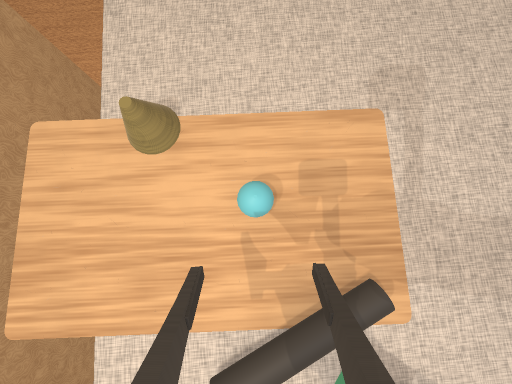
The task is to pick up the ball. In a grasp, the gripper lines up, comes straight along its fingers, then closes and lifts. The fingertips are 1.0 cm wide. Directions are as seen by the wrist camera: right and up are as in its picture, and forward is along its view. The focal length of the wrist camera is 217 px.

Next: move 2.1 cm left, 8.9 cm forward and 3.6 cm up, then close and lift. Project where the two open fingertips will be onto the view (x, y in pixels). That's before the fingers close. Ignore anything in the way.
(204, 205) and (270, 203)

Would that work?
No.
